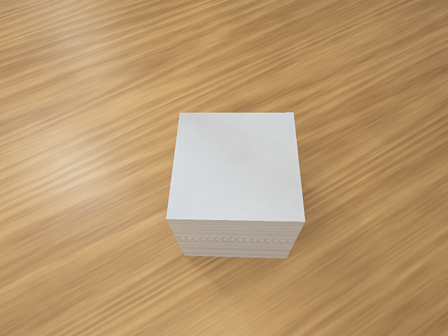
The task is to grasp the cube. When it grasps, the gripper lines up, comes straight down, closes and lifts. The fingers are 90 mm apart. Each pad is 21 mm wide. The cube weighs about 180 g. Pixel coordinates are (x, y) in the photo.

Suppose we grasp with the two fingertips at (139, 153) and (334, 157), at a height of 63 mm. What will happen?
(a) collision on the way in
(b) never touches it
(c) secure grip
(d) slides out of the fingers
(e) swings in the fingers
b
